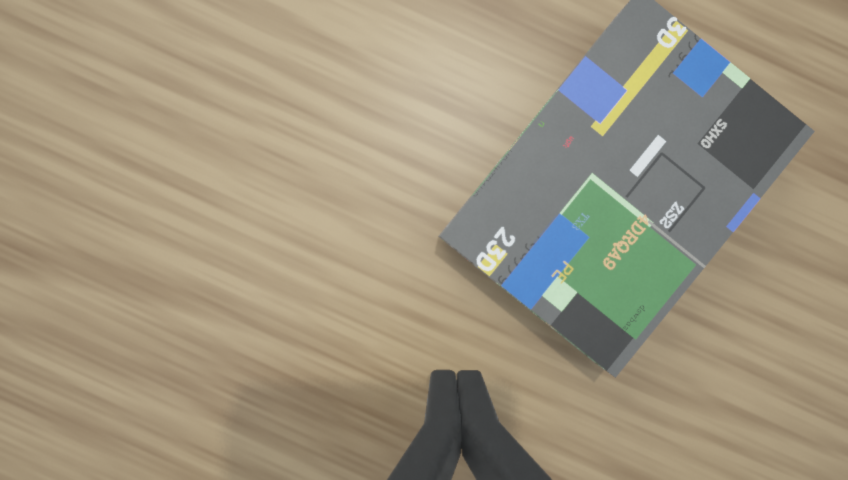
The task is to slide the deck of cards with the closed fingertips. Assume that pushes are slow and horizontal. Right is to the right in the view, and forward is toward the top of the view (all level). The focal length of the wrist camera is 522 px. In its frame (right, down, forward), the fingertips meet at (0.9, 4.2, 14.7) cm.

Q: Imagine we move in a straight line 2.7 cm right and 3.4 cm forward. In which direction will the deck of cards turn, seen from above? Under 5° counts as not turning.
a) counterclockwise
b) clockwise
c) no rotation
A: c

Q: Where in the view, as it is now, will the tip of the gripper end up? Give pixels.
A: (551, 268)

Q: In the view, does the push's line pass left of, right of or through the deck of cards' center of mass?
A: Through it
